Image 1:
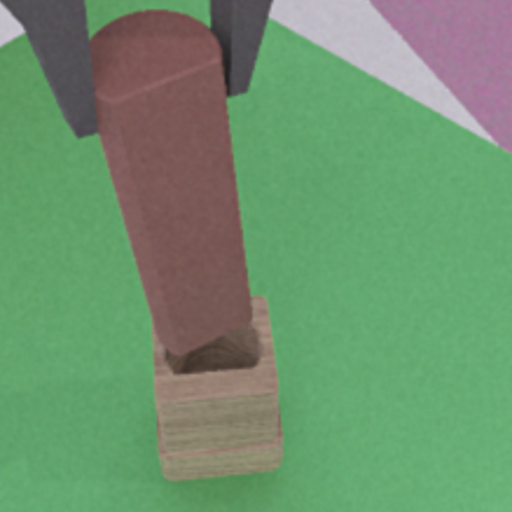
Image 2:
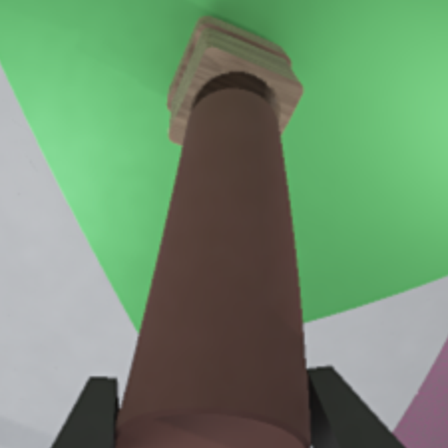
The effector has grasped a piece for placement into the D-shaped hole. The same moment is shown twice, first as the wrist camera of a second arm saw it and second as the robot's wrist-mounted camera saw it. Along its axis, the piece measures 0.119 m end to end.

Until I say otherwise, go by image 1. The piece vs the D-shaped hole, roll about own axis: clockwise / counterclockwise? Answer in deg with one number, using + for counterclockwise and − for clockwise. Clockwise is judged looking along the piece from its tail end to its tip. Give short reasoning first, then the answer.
Across its tip, its midline runs from x=161, y=339 to x=245, y=298
Matched to the D-shaped hole, that would run from x=156, y=324 to x=250, y=312
So it's rolled about 22° counterclockwise
=> +22
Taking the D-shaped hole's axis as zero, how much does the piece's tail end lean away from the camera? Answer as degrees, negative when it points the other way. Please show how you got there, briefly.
If it were straight, the piece would be seen about 36° from end-on
It's seen about 32° from end-on
Its tail end leans 36 - 32 = 4° closer to the camera, so its tip points farther from the camera
=> -4
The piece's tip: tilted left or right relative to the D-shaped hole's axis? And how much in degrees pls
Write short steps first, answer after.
Tip at x=203, y=318
50 mm back along its center line: x=185, y=229
If it were straight, that would be at x=195, y=217
The difference has a component of 10.6 px left
At about 3.46 px/mm, that's 10.6 / 3.46 = 3.1 mm
Its tail end leans asin(3.1 / 50) = 4° that way, so its tip points right
=> Right, 4°
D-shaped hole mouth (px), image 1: x=213, y=346
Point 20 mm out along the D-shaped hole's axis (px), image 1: x=210, y=312
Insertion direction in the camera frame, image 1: [-0.03, 0.63, 0.77]
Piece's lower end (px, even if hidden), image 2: x=233, y=131
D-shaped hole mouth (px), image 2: x=235, y=113
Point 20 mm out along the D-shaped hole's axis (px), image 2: x=240, y=135
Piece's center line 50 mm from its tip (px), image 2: x=229, y=217
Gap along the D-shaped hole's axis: 17.7 mm
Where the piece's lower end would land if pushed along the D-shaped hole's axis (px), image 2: x=229, y=112
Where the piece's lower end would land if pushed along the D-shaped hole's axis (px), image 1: x=206, y=348
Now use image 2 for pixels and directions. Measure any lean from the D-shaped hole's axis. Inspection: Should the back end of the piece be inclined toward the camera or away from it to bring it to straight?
The back end should be inclined 2° toward the camera.
